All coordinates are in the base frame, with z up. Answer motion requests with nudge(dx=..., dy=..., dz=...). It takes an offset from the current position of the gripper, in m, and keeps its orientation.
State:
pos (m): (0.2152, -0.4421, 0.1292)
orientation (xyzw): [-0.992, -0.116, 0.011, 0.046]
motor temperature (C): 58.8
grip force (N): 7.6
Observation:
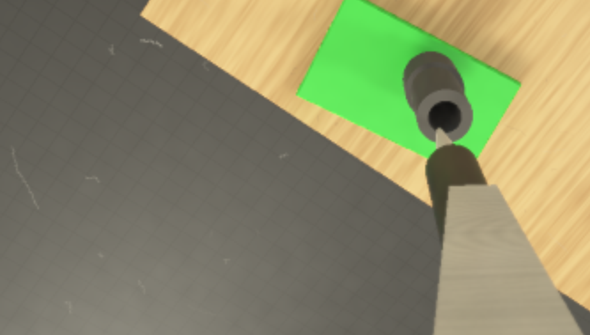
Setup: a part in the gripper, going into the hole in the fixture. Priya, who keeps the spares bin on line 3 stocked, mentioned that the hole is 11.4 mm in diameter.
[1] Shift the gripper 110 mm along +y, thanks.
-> nudge(dx=0.0000, dy=0.1100, dz=0.0000)
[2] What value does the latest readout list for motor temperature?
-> 58.8 C
